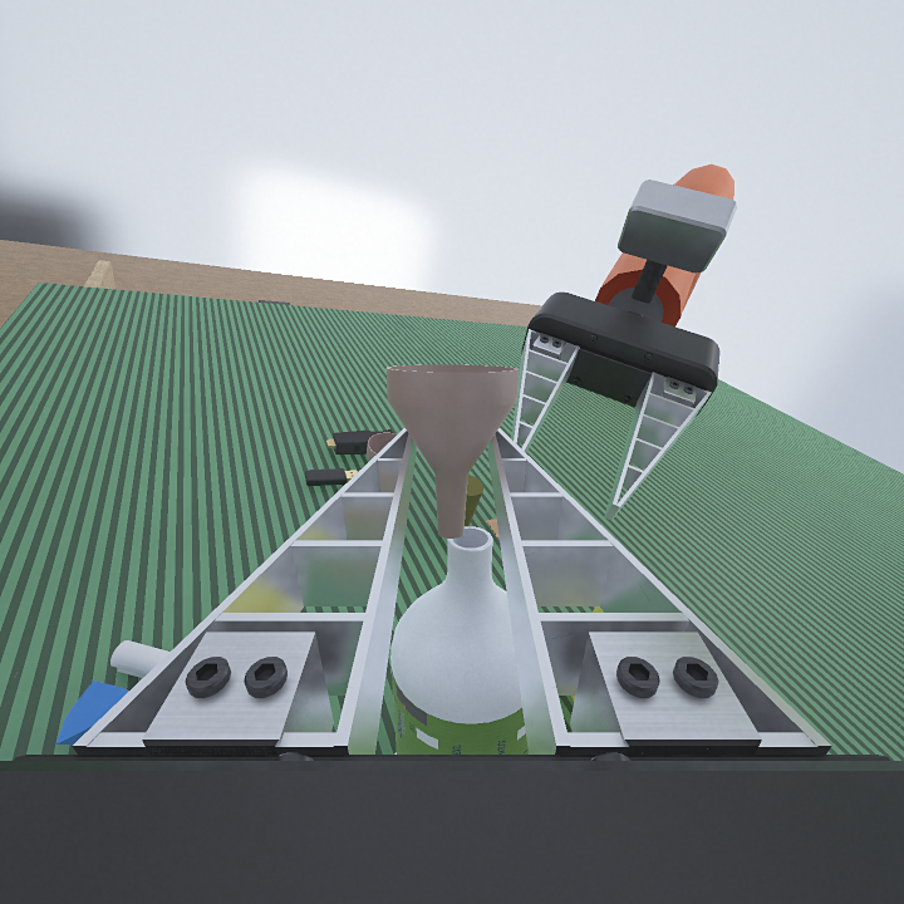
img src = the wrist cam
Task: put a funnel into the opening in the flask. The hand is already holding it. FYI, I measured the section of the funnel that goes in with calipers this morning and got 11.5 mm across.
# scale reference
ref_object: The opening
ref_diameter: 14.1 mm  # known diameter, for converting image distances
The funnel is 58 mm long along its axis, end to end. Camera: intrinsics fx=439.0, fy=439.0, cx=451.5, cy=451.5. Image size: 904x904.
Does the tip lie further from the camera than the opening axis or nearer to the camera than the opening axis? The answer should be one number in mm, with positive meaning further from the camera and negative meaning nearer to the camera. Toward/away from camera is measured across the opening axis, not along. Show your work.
Tip at (450, 532), opening at (470, 537)
Gap along the axis ≈ 10.1 mm
Pushed straight in, it lands at (450, 556)
Its miss has a component of 19.2 px nearer to the camera
Scale that way ≈ 1.52 px/mm
Offset = 19.2 / 1.52 = 12.6 mm
Answer: -12.6

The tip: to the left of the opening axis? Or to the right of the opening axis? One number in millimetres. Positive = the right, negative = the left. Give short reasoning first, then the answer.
Tip at (450, 532), opening at (470, 537)
Gap along the axis ≈ 10.1 mm
Pushed straight in, it lands at (450, 556)
Its miss has a component of 19.0 px to the left
Scale that way ≈ 2.66 px/mm
Offset = 19.0 / 2.66 = 7.1 mm
Answer: -7.1

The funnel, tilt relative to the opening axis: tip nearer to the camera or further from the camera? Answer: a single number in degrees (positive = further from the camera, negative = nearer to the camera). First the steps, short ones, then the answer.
If it were straight, the funnel would be seen about 58° from end-on
It's seen about 65° from end-on
Its back end leans 65 - 58 = 7° further from the camera, so its tip points nearer to the camera
Answer: -7
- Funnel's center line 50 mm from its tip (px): (452, 391)
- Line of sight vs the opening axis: 57 deg
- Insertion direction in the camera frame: [0.00, 0.93, 0.37]
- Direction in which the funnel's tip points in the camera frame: [-0.01, 0.97, 0.24]
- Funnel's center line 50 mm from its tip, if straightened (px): (451, 395)
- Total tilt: 8 deg
